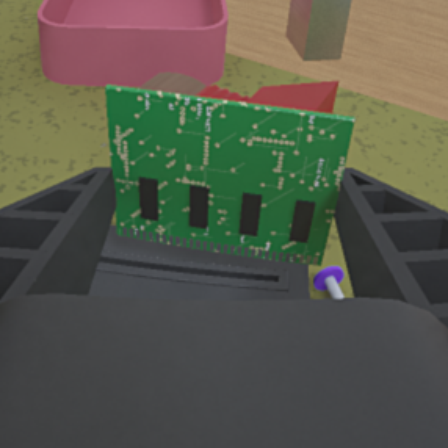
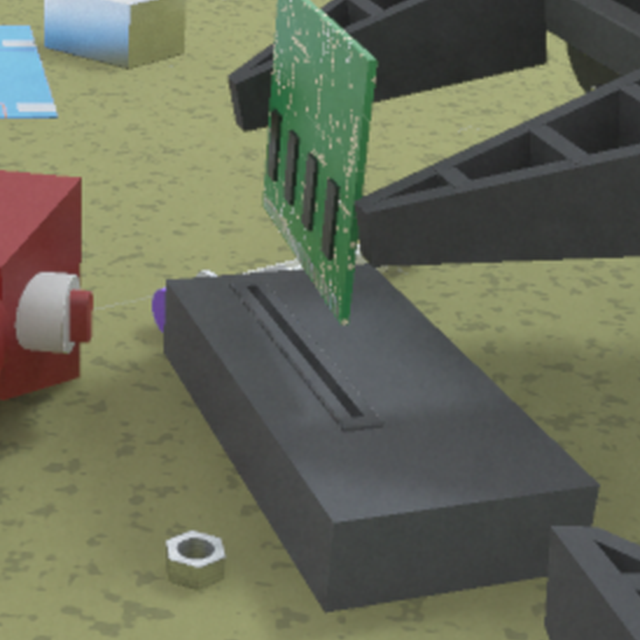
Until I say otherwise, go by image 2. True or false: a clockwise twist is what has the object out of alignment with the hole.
True
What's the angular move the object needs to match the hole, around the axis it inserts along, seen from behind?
5 degrees counterclockwise
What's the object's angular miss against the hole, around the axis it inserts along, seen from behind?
5 degrees clockwise
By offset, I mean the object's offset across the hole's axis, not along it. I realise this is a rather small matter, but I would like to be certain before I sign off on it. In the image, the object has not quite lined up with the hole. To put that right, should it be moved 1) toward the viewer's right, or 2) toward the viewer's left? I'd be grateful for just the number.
1
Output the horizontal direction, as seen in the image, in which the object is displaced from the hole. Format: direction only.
left
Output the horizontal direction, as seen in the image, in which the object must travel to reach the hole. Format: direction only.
right
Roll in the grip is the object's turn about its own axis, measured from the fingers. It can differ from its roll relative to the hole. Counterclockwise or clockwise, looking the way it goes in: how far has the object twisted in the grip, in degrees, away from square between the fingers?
clockwise, 8 degrees
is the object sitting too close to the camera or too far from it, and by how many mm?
too far from the camera, 11 mm
